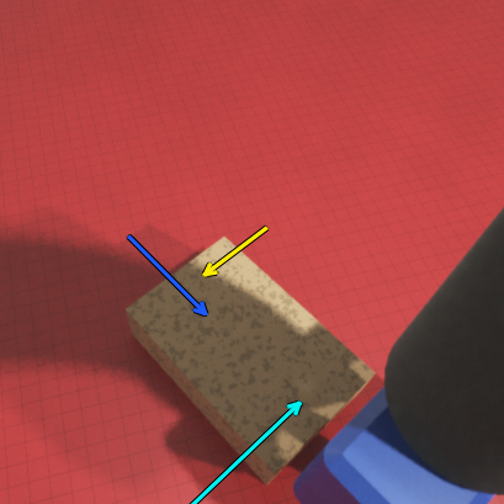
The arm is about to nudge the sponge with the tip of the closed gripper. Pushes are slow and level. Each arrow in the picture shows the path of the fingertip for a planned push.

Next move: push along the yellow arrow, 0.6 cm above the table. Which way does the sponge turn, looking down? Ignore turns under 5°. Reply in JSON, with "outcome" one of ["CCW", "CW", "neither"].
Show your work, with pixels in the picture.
The push goes from (266, 228) to (205, 274).
In the picture, it goes mostly left.
The center of mass is at (243, 351). Projected to the push's height, it's at (242, 357).
The push's line passes above the center of mass.
Pushing left, above the center of mass, turns it counterclockwise.
Answer: {"outcome": "CCW"}
